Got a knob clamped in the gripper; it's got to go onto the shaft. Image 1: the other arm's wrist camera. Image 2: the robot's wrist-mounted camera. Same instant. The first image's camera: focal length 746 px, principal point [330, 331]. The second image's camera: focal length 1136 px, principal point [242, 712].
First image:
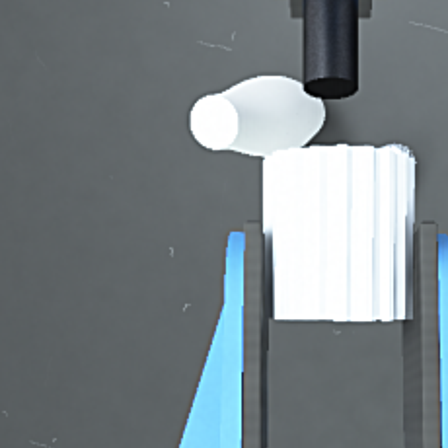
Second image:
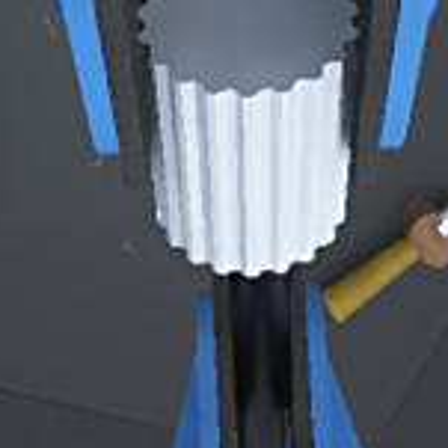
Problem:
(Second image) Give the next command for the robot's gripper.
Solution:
Tilt the knob's back end 7° to the near side, pivoting on its leading end. Move the knob 1.0 mm right and 2.0 mm to the far side. Then push it straight on.
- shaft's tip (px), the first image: [330, 88]
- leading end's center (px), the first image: [339, 161]
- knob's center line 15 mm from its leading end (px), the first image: [338, 276]
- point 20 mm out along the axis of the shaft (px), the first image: [330, 235]
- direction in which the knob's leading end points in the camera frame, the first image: [0.01, -1.00, -0.04]
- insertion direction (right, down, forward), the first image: [0.00, -1.00, 0.09]
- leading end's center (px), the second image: [250, 202]
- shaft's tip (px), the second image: [260, 252]
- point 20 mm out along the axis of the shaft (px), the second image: [259, 117]
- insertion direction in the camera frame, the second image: [0.02, 0.26, 0.97]
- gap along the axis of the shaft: 10.6 mm
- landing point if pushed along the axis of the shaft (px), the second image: [251, 267]
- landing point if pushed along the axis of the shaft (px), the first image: [339, 82]
